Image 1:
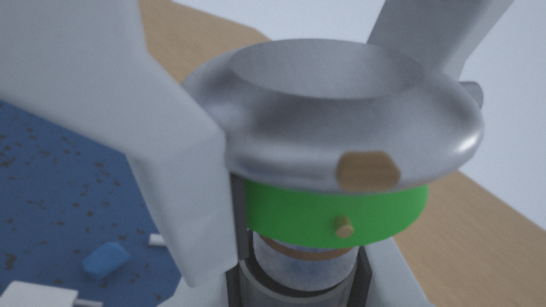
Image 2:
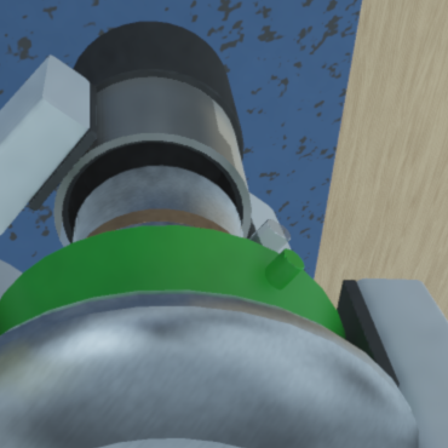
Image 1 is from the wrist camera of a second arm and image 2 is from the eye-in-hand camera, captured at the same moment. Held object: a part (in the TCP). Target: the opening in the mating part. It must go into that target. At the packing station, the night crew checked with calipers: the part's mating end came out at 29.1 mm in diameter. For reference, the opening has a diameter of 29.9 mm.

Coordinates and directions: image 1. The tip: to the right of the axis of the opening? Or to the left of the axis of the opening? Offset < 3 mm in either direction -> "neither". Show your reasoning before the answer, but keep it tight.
Tip at (304, 246), opening at (297, 246)
Gap along the axis ≈ 1.2 mm
Pushed straight in, it lands at (303, 249)
Its miss has a component of 7.1 px to the right
Scale that way ≈ 3.46 px/mm
Offset = 7.1 / 3.46 = 2.1 mm
Final answer: neither

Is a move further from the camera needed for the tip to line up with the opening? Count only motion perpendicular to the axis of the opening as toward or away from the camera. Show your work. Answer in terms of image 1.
Image 1: tip at (304, 246), opening at (297, 246)
Image 2: tip at (157, 231), opening at (152, 217)
Let g be the gap along the axis, d the offset away from image 1's camera, and s the offset to the right in image 1
s ≈ 2.1 mm
In image 1 it looks 0.1 mm out along the axis: 0.64 g + 0.77 d - 0.01 s = 0.1
In image 2 it looks 2.4 mm out along the axis: 0.61 g - 0.53 d + 0.59 s = 2.4
Solving: g = 1.2 mm, d = -0.8 mm
Final answer: yes
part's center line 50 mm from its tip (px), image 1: (322, 78)
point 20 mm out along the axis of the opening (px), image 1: (301, 194)
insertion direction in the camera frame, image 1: [-0.01, 0.83, 0.55]
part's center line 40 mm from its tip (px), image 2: (165, 434)
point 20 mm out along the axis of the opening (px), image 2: (154, 299)
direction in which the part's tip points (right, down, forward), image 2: [0.03, -0.48, 0.88]
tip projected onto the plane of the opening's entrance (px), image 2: (157, 226)
